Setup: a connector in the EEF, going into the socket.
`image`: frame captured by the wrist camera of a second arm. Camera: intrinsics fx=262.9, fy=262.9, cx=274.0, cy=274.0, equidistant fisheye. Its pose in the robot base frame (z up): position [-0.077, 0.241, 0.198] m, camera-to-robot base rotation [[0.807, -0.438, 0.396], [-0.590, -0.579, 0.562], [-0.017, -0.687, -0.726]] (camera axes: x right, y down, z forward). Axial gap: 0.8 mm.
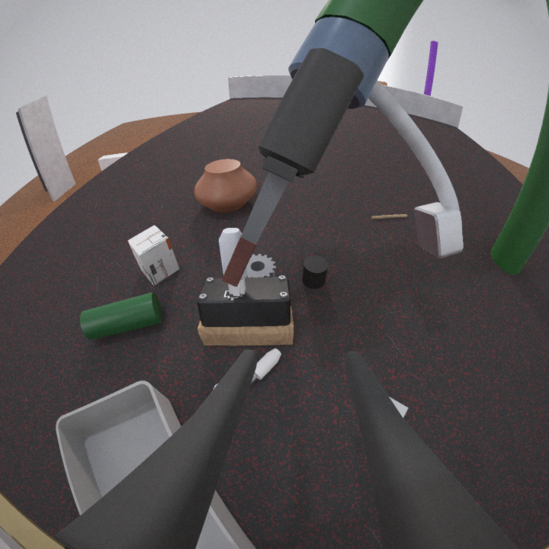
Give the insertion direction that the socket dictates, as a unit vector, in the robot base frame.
[-0.20, -0.28, -0.94]
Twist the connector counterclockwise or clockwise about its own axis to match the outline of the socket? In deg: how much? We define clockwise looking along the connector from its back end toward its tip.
Unclear from this view: somewhere between 10.0° clockwise and 21.0° counterclockwise. A closer look or another angle would help.
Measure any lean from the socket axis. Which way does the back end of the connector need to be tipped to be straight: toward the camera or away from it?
The back end needs to be tipped away from the camera.
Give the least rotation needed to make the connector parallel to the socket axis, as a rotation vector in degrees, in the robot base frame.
[-6, 4, 0]
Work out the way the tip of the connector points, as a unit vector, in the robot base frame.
[-0.14, -0.19, -0.97]
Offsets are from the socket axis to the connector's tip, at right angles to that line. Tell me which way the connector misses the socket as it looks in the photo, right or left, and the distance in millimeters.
Right, 3 millimeters
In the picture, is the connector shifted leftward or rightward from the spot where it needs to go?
It's shifted rightward.
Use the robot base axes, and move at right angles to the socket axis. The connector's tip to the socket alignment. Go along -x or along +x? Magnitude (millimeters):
-x, 3 mm
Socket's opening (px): [233, 293]
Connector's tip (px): [237, 291]
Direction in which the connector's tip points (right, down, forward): [0.02, 0.84, 0.55]
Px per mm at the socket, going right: 1.3
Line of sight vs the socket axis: 60.0°
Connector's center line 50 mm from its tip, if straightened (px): [231, 229]
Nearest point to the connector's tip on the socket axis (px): [233, 292]
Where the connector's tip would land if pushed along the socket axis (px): [237, 292]
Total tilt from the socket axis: 6.9°
